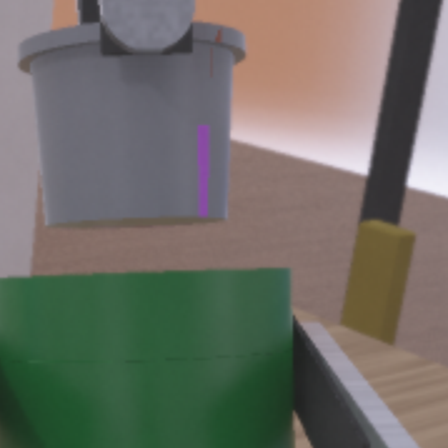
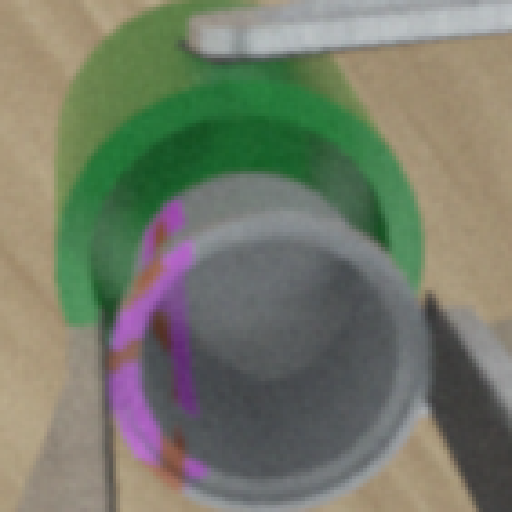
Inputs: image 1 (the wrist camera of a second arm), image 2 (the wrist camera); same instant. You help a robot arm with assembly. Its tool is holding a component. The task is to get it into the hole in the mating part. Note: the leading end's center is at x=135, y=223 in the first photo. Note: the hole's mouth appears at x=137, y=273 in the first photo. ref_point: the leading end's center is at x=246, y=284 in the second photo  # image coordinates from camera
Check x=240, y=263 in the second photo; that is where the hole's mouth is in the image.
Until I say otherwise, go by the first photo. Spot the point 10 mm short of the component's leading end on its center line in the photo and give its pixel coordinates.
x=133, y=142

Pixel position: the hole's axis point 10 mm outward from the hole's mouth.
x=135, y=193

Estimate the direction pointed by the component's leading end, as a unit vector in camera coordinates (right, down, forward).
[0.03, 1.00, 0.07]

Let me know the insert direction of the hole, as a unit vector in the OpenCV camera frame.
[0.03, 1.00, 0.07]

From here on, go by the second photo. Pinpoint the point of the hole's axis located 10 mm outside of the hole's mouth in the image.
x=250, y=298

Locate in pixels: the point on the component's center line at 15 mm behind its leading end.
x=262, y=342

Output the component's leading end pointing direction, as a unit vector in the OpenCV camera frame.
[-0.07, -0.41, 0.91]

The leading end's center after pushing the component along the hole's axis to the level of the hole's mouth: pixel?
x=240, y=263

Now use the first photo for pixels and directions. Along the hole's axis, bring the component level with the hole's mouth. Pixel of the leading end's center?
x=137, y=273
